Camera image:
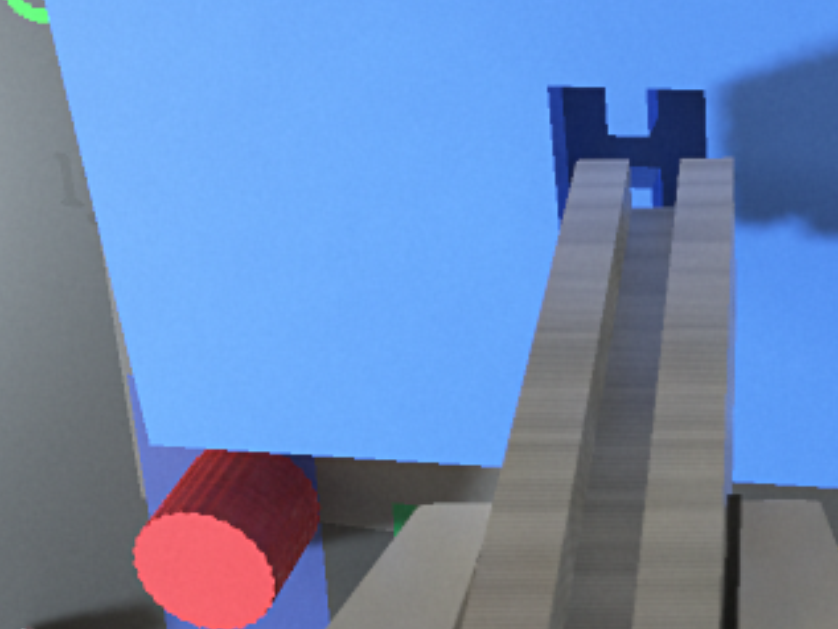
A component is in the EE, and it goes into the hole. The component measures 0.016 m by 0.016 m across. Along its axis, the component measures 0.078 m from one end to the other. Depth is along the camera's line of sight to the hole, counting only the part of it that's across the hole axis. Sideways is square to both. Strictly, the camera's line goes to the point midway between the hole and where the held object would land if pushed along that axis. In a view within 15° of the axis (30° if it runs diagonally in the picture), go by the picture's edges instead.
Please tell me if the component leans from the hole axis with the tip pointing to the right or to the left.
Left

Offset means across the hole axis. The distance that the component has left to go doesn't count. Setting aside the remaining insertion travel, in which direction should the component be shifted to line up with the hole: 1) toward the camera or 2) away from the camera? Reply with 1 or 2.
1

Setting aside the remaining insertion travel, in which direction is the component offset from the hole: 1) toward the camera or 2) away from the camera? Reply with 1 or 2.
2

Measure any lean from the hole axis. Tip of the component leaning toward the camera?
No

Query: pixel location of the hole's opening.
[629, 162]

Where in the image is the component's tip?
[658, 230]

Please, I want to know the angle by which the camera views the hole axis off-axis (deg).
26

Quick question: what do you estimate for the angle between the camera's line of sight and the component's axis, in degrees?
25

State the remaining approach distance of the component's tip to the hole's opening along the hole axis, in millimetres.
7 mm

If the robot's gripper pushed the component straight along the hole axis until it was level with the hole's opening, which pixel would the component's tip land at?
[670, 201]

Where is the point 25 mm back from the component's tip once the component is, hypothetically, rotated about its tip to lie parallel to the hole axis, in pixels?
[609, 348]

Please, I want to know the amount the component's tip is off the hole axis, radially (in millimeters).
6
